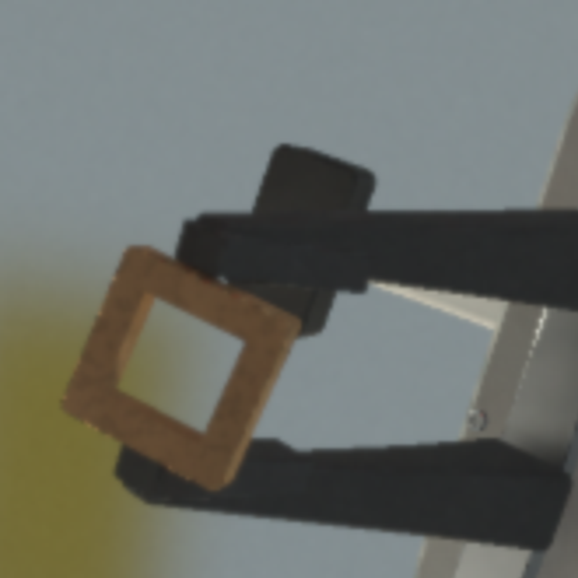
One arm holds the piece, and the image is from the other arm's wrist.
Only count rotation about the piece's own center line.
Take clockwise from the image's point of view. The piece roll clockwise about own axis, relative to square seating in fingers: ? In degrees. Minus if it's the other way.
7.3
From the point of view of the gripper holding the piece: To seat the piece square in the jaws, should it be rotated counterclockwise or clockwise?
Clockwise
